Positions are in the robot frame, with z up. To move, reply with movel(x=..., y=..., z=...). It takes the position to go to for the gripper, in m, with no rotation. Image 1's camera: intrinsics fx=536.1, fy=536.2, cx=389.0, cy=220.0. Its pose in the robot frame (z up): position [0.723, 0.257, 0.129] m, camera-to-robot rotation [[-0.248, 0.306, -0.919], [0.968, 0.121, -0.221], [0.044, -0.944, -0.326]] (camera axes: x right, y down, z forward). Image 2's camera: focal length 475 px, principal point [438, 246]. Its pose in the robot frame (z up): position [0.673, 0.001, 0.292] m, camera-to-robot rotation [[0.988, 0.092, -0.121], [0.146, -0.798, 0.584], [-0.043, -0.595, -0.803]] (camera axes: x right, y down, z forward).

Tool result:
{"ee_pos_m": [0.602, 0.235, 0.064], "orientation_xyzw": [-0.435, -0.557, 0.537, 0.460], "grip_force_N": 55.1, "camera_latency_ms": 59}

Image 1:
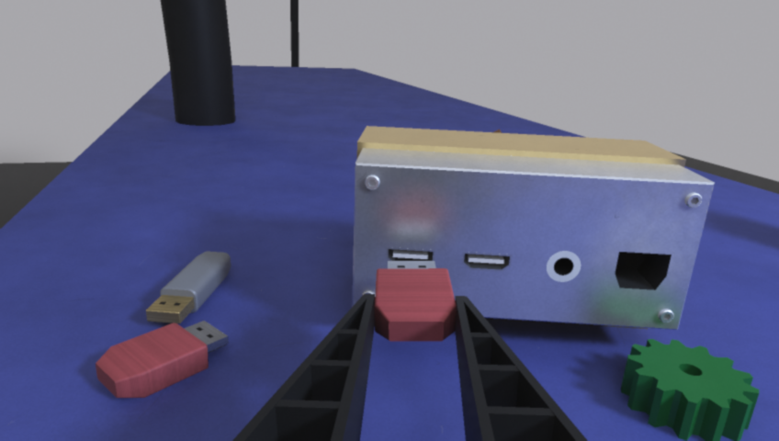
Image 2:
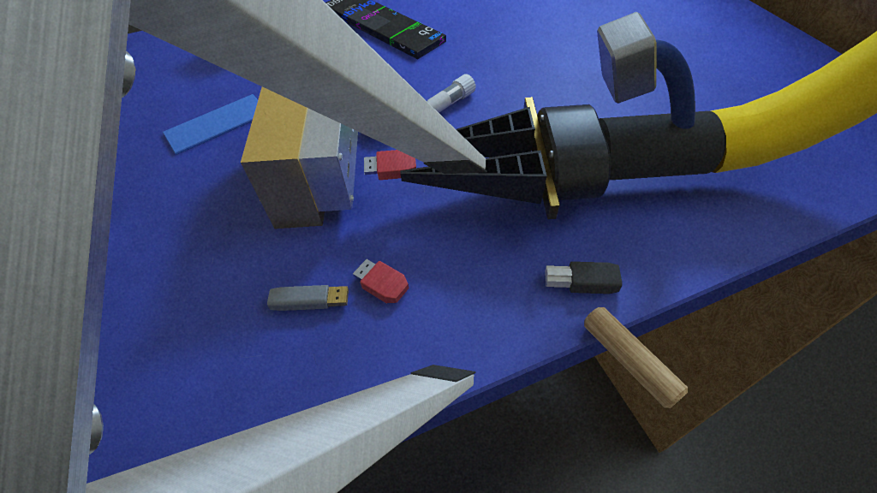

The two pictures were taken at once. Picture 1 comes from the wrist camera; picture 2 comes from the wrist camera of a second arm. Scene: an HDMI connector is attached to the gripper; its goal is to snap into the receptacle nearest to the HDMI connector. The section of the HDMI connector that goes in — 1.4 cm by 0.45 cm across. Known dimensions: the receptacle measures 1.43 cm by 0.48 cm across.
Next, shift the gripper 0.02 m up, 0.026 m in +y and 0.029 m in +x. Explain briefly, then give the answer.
Now at [0.602, 0.235, 0.064]
Move by [0.029, 0.026, 0.020]
x: 0.602 + 0.029 = 0.631
y: 0.235 + 0.026 = 0.261
z: 0.064 + 0.020 = 0.084
Answer: movel(x=0.631, y=0.261, z=0.084)

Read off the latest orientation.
[-0.435, -0.557, 0.537, 0.460]
